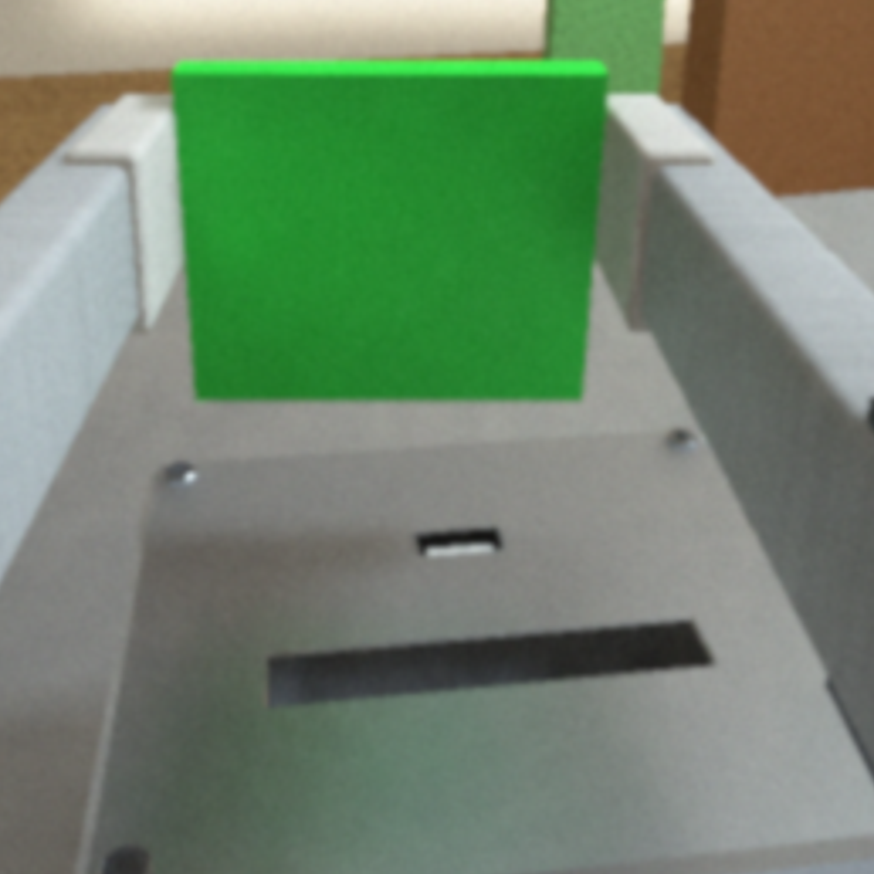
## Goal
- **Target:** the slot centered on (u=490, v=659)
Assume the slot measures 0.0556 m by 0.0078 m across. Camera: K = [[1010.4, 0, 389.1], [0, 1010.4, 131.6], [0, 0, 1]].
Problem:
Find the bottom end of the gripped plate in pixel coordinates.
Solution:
x=388, y=390
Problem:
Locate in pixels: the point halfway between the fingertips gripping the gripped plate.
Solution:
x=389, y=172
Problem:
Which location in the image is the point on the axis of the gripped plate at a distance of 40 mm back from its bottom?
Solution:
x=389, y=120
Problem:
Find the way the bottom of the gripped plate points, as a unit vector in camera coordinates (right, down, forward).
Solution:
[0.00, 0.94, 0.34]
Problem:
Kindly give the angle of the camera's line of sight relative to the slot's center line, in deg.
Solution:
46°
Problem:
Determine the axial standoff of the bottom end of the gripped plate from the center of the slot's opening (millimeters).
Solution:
24.7 mm
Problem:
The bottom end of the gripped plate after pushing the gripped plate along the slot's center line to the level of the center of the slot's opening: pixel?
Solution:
x=388, y=539
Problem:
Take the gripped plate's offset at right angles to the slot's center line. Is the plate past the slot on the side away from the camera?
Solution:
Yes
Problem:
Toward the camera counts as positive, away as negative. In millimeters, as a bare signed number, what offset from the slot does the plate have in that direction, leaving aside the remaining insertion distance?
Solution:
-21.6
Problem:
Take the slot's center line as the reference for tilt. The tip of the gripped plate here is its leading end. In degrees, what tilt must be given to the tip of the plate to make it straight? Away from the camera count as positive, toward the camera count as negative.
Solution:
-3°
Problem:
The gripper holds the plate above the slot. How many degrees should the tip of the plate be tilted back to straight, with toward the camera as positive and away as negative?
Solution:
+3°
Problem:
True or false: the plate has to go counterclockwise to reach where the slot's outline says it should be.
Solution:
True.
